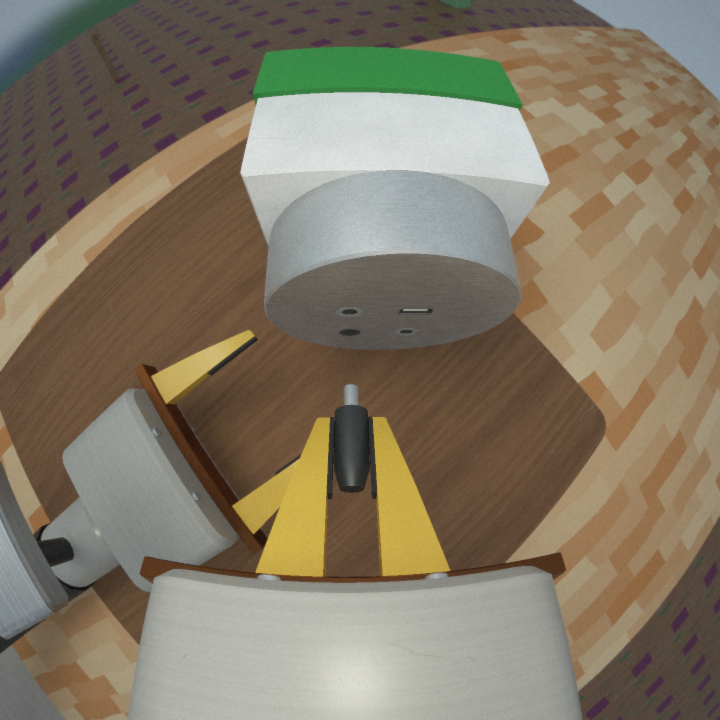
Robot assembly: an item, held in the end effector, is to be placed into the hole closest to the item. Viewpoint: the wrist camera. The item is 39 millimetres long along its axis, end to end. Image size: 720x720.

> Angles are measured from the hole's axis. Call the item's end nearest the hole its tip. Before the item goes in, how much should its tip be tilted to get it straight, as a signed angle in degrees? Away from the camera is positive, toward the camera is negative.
-24°
